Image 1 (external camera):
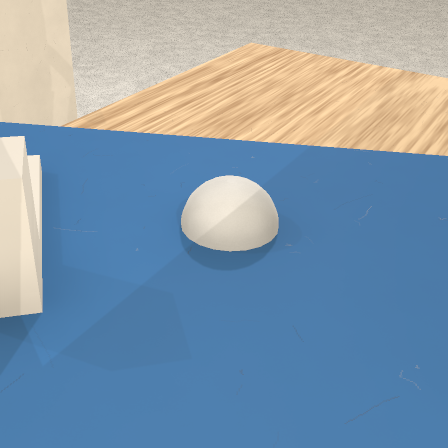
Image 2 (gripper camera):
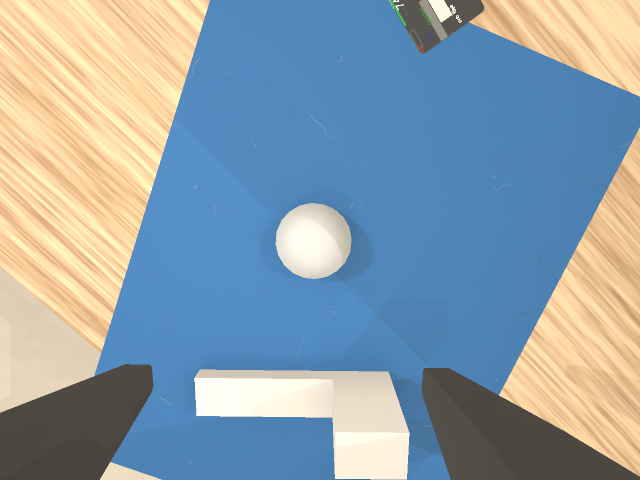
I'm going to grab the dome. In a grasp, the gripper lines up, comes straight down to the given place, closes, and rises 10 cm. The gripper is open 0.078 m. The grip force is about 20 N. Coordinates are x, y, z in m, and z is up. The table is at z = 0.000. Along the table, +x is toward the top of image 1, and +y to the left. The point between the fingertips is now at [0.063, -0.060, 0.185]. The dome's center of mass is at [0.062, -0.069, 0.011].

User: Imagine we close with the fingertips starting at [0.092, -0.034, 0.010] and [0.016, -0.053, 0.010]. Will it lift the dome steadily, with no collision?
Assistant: No
